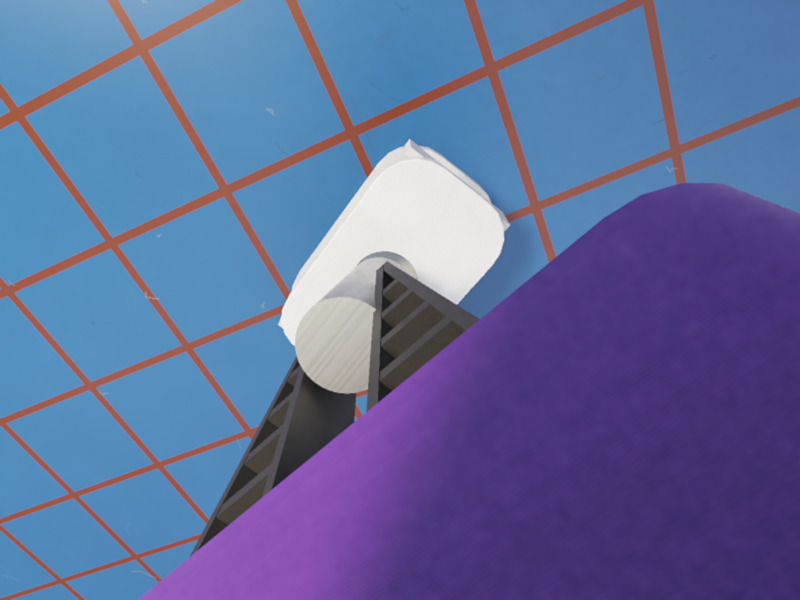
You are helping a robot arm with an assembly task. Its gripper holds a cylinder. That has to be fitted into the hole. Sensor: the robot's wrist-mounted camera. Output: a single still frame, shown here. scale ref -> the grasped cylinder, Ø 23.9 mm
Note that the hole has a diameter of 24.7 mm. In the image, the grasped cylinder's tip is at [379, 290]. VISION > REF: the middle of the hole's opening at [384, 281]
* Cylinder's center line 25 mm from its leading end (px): [369, 307]
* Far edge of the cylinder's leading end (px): [376, 322]
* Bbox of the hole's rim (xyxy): [351, 251, 417, 310]
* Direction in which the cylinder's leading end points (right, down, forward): [0.10, -0.23, 0.97]
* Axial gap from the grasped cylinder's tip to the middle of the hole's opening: 9.1 mm
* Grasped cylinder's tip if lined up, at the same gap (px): [384, 292]
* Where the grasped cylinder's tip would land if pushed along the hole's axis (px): [380, 279]
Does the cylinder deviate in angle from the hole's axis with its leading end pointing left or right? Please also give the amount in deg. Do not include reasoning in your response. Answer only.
Right, 6°
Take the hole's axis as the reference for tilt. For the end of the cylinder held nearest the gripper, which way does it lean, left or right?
left
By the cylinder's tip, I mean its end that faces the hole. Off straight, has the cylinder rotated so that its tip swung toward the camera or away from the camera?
Away from the camera
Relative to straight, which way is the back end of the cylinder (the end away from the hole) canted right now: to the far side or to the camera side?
Camera side
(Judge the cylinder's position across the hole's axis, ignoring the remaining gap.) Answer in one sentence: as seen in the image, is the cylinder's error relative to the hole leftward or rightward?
Its error is leftward.
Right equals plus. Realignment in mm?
1.6 mm
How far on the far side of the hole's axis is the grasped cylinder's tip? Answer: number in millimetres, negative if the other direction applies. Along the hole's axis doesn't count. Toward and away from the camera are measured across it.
-0.6
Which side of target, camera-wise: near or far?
Near.
